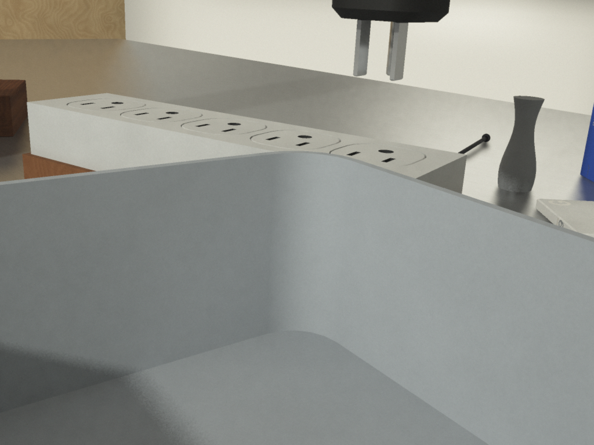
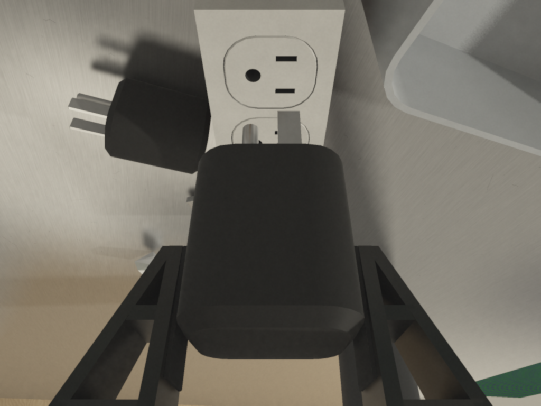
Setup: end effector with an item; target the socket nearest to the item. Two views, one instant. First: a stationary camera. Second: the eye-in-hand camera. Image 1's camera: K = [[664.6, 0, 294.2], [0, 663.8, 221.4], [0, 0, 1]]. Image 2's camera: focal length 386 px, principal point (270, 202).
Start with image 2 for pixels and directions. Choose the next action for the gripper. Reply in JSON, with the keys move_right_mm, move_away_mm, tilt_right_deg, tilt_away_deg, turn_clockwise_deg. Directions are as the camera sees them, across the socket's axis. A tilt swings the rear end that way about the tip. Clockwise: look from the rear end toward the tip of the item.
{"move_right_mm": 0.0, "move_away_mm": 0.0, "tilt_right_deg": 0, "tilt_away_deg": 0, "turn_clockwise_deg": 0}
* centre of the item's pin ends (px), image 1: (385, 76)
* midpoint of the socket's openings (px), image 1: (378, 154)
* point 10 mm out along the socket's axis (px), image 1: (380, 124)
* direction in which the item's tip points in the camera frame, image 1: [-0.05, 0.95, 0.32]
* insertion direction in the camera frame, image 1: [-0.05, 0.95, 0.32]
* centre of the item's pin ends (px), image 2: (270, 128)
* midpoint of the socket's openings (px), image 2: (270, 75)
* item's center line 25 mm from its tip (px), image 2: (270, 196)
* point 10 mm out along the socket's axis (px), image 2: (270, 95)
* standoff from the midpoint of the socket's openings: 25.2 mm
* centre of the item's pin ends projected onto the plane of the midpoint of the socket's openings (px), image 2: (270, 75)
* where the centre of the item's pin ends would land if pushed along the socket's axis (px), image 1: (378, 154)
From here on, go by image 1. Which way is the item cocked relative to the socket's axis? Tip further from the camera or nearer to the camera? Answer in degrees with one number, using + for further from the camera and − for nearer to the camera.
0
